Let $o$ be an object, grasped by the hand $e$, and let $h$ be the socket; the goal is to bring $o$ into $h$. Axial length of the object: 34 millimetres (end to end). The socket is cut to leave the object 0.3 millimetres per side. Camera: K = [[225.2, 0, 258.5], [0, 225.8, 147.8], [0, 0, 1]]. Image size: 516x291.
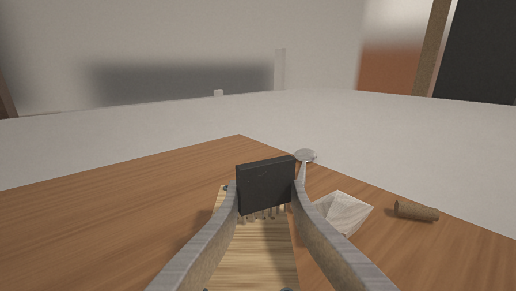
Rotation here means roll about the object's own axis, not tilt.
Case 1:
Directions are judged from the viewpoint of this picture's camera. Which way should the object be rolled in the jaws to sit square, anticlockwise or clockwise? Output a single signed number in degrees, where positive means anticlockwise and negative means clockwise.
-26
